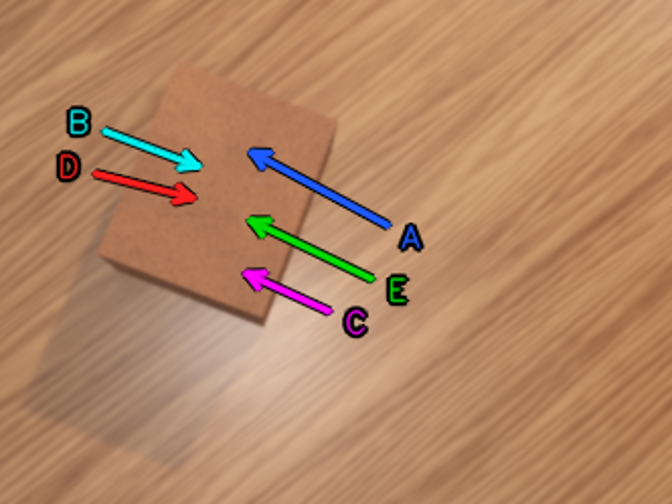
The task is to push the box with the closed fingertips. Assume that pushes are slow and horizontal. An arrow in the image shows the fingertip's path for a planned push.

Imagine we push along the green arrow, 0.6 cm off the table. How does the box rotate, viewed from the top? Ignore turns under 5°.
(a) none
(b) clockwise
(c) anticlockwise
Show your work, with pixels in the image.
The push goes from [371, 278] to [251, 220].
In the image, it goes mostly left.
The center of mass is at [222, 199]. Projected to the push's height, it's at [225, 208].
The push's line passes through the center of mass.
Pushing left, through the center of mass, slides it with almost no turn.
Answer: a
